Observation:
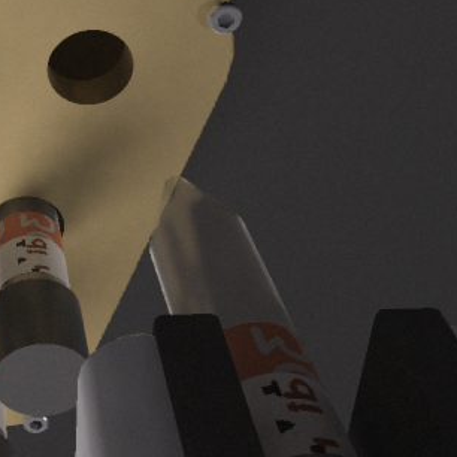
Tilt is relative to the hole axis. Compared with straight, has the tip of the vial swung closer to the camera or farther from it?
closer
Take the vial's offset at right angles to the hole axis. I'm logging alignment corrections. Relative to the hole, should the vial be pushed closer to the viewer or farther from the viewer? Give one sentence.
It should be pushed closer to the viewer.
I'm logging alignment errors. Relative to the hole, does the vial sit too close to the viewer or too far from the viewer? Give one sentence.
It sits too far from the viewer.
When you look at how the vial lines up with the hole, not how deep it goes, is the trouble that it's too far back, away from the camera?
Yes
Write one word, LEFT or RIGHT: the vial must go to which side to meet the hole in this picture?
LEFT
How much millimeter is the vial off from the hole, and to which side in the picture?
6.4 mm to the right
